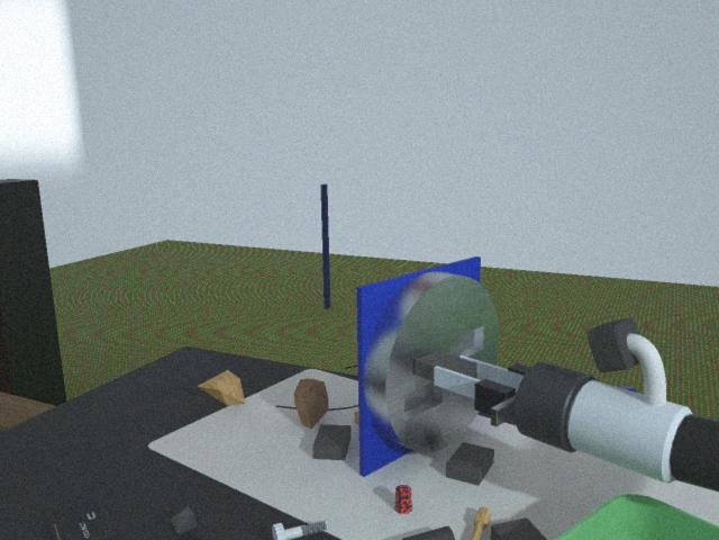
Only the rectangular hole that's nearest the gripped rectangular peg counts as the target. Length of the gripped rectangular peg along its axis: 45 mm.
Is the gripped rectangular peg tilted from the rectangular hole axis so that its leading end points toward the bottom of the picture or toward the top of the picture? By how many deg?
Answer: 0.0 degrees

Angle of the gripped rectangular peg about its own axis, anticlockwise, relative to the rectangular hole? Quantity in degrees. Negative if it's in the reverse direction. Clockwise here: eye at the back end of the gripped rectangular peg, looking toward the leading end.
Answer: 0.0

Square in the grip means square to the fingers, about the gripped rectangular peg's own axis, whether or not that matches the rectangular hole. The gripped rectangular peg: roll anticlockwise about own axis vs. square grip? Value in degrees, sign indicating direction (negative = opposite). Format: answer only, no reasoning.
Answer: 0.0

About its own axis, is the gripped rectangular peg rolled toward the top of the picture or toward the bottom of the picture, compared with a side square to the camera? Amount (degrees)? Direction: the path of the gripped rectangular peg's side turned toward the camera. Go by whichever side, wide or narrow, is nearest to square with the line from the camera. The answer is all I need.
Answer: 26.9 degrees down

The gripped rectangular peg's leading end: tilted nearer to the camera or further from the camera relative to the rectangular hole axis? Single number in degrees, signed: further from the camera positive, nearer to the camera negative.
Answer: -0.1

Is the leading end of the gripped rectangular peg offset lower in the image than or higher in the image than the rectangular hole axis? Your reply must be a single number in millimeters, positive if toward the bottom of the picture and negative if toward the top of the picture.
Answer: -0.2

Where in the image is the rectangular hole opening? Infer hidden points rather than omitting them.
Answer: (424, 362)

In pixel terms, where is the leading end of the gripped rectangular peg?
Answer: (426, 362)

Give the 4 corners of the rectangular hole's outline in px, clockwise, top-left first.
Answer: (413, 359), (435, 350), (435, 365), (412, 374)

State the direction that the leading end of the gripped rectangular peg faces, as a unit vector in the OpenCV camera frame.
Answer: [-0.70, -0.15, 0.70]

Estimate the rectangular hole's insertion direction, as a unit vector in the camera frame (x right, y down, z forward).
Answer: [-0.70, -0.15, 0.70]

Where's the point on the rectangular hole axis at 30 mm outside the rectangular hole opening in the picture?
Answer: (450, 370)

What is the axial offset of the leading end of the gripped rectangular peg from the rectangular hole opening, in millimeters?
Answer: 1.9

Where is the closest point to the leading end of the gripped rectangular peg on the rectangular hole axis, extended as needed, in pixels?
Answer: (426, 362)

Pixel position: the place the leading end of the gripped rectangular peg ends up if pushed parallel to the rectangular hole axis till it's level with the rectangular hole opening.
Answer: (424, 362)
